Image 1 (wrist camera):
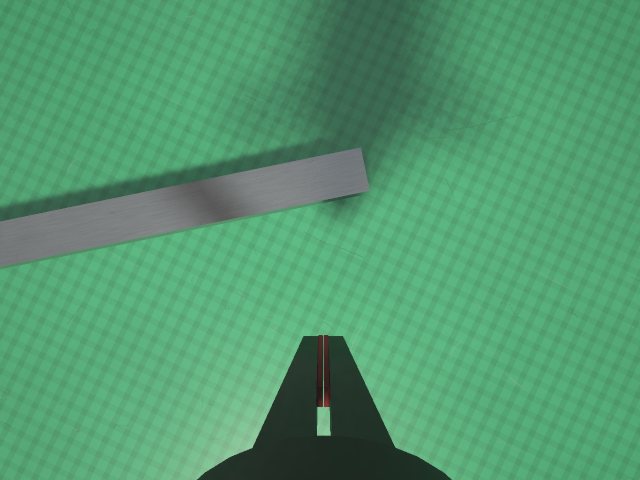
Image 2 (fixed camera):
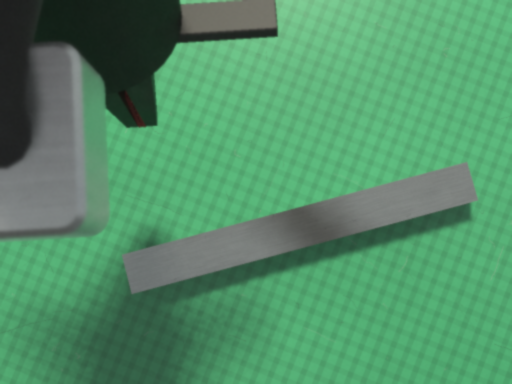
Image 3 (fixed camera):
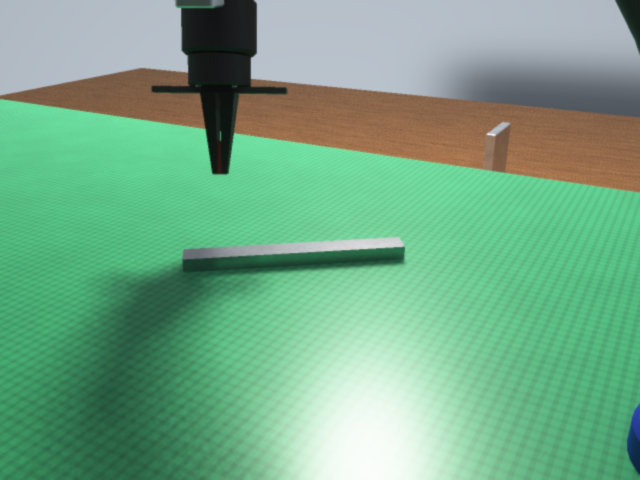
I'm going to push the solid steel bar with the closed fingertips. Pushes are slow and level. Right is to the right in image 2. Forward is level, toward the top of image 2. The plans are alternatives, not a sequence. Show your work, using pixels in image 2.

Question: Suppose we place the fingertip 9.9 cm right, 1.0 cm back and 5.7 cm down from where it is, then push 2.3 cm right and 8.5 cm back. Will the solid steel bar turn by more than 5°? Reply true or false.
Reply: Center of mass: (299, 227)
Path: (333, 156) to (375, 306)
Looking along the push, its line passes 2.9 cm left of the center of mass.
Pushing on the left turns it clockwise.
Answer: true

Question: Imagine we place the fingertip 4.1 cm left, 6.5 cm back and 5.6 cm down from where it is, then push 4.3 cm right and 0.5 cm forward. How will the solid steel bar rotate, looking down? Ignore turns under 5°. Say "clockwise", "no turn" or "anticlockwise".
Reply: Center of mass: (299, 227)
Path: (85, 251) to (161, 243)
The line of the push goes through the center of mass.
That leaves almost no lever to turn it.
Answer: no turn
